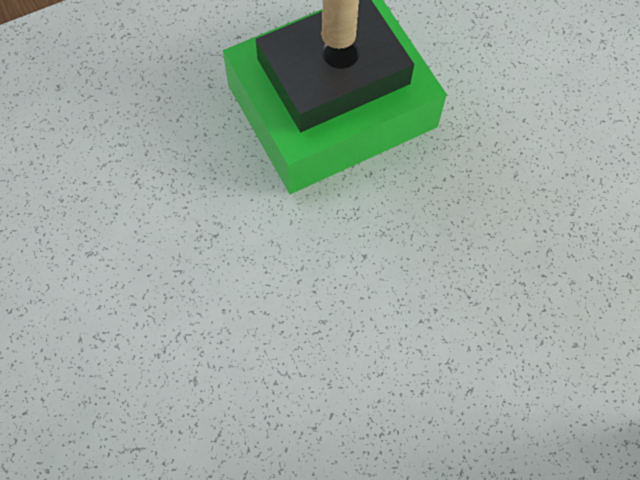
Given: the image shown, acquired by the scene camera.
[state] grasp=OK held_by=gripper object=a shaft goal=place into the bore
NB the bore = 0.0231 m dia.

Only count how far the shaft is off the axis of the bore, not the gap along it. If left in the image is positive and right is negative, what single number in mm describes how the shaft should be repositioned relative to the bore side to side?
-1.9 mm
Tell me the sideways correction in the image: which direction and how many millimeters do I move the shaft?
Right, 1.9 mm
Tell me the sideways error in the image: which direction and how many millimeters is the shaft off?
Left, 1.9 mm
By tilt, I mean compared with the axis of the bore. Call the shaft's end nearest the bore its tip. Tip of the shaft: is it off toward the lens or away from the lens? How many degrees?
Toward the lens, 5.2°
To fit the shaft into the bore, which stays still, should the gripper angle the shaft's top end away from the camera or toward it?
Angle the top end 5.2 degrees toward the camera.
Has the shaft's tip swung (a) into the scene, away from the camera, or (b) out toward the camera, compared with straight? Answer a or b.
b
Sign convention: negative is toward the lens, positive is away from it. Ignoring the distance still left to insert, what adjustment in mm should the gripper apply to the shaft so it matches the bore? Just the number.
-4.4
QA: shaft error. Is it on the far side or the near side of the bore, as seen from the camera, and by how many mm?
Far side, 4.4 mm
